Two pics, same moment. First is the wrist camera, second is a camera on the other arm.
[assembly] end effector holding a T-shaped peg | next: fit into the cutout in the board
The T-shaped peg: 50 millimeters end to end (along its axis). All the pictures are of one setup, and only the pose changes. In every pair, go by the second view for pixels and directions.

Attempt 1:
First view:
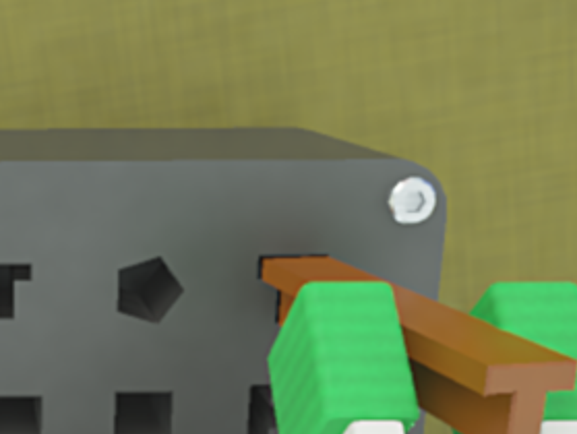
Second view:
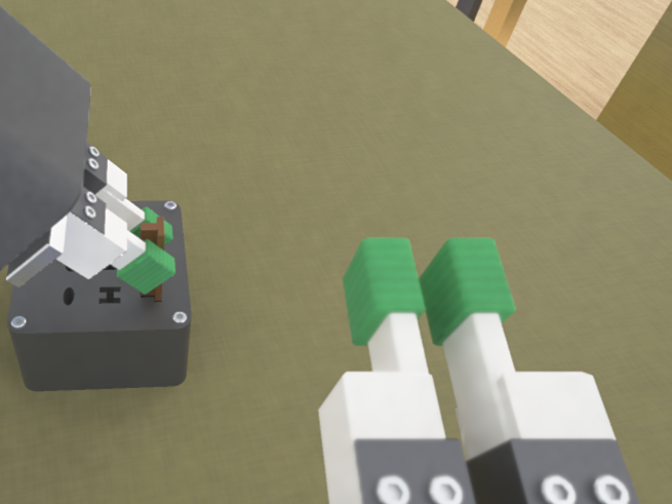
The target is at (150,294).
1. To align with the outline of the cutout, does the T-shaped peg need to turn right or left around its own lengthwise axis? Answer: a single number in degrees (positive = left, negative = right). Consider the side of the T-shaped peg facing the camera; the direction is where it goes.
0
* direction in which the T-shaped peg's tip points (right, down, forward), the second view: [-0.05, 0.57, 0.82]

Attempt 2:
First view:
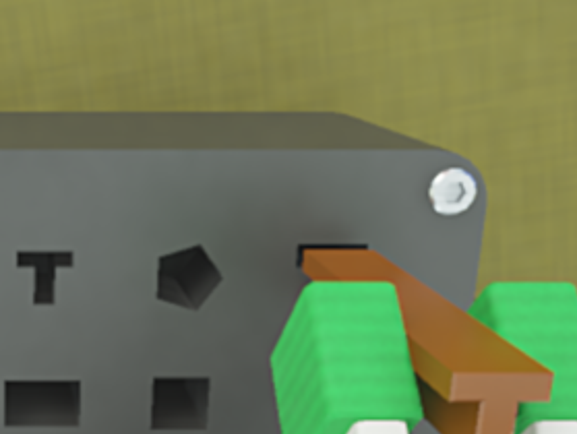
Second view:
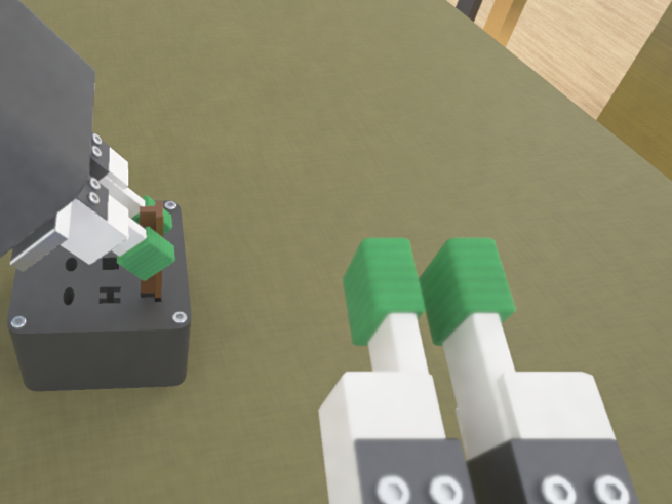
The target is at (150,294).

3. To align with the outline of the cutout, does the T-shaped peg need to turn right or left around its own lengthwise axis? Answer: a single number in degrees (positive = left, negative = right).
0
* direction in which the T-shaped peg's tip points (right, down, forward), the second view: [-0.04, 0.69, 0.72]

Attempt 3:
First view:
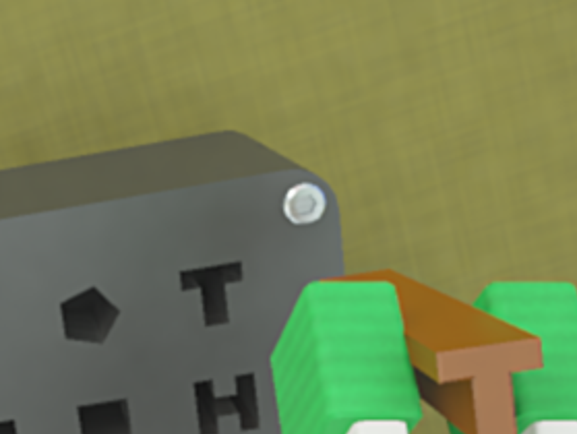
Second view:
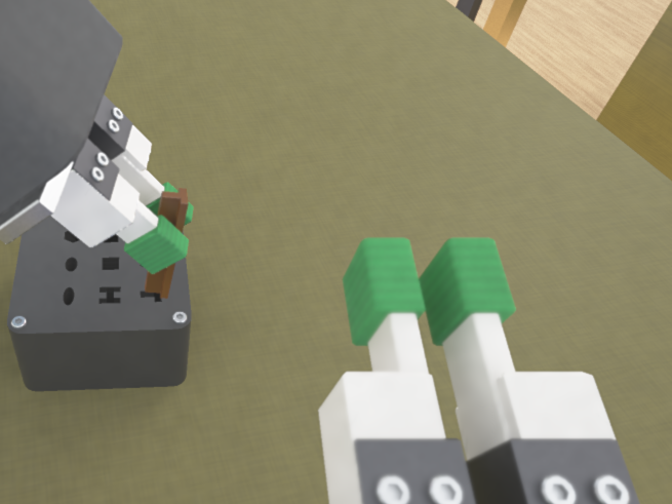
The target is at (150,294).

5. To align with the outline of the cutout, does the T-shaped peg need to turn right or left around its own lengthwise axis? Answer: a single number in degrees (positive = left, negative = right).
0
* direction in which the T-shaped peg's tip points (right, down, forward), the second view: [-0.17, 0.73, 0.66]

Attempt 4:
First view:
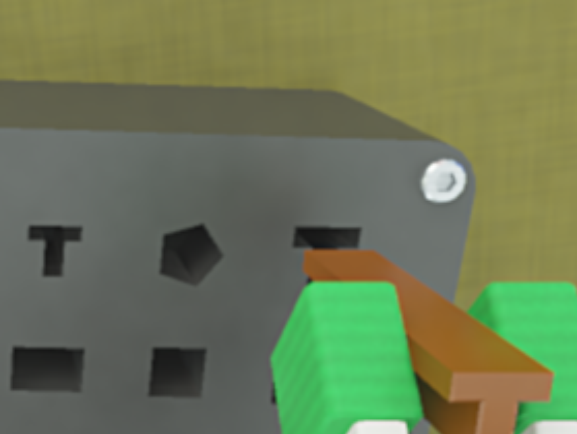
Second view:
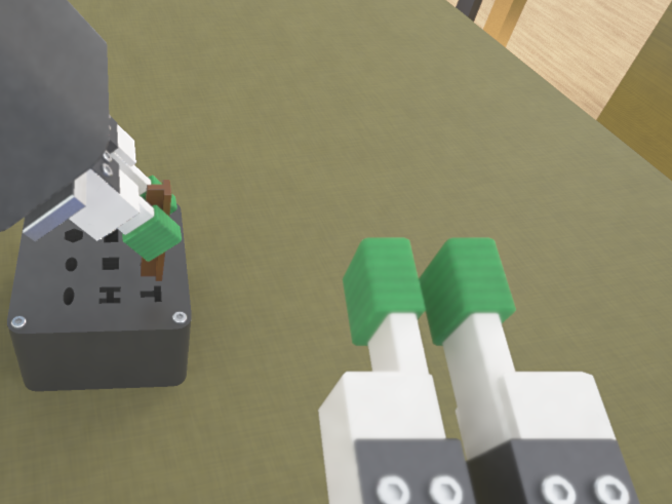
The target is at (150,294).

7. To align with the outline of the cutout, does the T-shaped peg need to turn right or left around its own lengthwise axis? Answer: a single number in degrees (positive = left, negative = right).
2
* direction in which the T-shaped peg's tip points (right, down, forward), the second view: [-0.10, 0.70, 0.70]

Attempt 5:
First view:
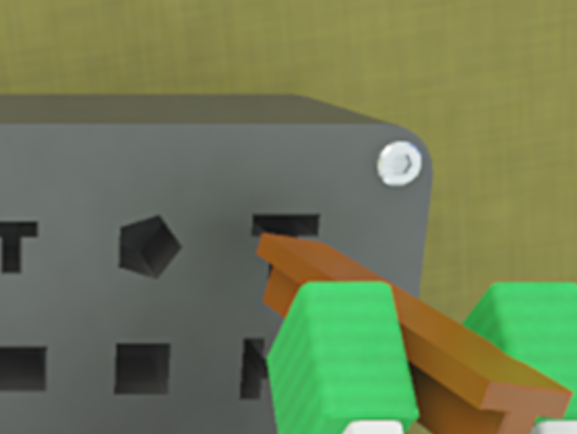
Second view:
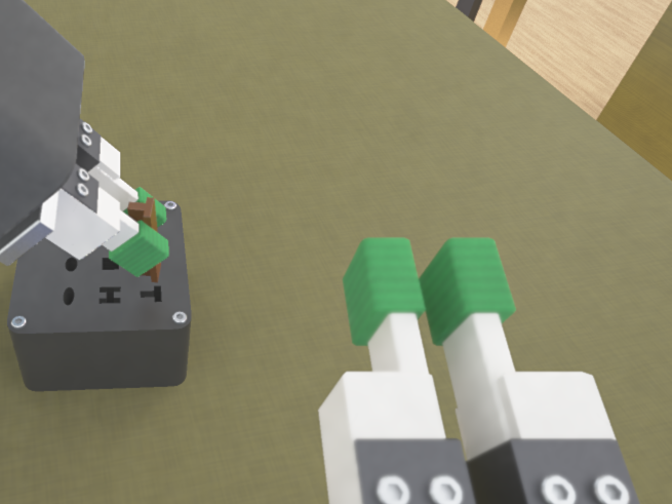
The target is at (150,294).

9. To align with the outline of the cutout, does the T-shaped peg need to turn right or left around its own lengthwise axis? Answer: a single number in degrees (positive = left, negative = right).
-11
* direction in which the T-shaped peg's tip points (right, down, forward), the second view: [0.02, 0.53, 0.85]
